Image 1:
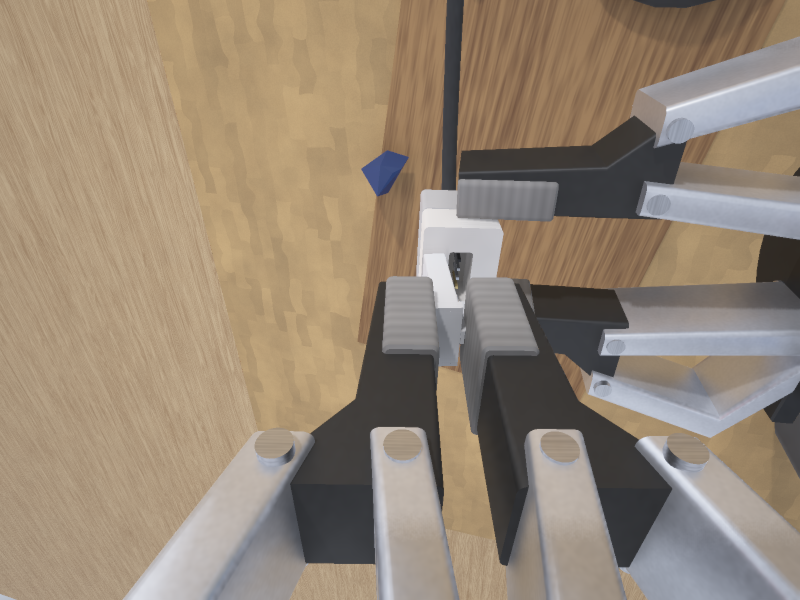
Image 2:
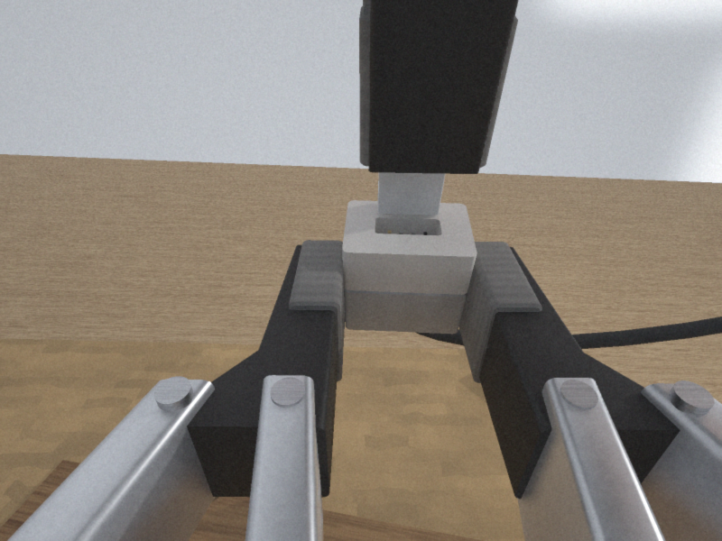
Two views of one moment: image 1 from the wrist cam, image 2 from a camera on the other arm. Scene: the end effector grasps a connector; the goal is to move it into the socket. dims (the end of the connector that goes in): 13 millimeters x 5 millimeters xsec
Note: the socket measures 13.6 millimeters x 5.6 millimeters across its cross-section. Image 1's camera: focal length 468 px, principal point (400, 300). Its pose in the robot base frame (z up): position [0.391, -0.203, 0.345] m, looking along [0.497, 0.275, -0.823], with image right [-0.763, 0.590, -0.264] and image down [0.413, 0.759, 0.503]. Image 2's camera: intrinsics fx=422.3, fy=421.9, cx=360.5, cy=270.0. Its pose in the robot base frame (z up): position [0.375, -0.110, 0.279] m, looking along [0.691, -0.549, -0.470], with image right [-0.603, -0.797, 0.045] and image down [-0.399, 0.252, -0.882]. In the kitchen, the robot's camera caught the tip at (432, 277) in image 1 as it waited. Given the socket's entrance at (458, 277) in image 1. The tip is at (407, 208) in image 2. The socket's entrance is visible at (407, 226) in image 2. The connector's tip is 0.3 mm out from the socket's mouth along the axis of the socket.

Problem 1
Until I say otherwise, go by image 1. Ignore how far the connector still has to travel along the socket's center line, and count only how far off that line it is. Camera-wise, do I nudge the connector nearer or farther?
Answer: farther

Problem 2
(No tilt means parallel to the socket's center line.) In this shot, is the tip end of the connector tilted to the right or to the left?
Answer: It's tilted to the left.

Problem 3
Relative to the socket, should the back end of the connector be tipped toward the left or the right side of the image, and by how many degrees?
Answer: Toward the left side, 3 degrees

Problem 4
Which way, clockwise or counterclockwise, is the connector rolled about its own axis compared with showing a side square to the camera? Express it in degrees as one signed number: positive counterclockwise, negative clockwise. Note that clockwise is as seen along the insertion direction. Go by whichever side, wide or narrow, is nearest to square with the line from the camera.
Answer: -14

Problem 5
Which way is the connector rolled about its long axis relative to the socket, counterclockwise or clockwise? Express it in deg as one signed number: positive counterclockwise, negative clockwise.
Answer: 1
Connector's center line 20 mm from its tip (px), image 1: (444, 327)
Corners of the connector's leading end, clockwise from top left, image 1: (423, 253), (445, 252), (441, 299), (421, 300)
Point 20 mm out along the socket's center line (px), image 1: (468, 328)
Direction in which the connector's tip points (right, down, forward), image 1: [-0.05, -0.55, 0.83]
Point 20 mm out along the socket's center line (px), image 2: (416, 134)
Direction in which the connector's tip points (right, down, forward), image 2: [0.00, 0.69, 0.72]
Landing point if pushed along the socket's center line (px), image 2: (407, 209)
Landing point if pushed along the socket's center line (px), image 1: (432, 276)

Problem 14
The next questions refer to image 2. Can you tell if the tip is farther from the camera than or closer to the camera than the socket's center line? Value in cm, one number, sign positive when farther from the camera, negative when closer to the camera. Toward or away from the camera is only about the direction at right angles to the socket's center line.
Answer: 0.62

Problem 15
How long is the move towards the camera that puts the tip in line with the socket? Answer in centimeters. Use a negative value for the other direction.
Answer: 0.62
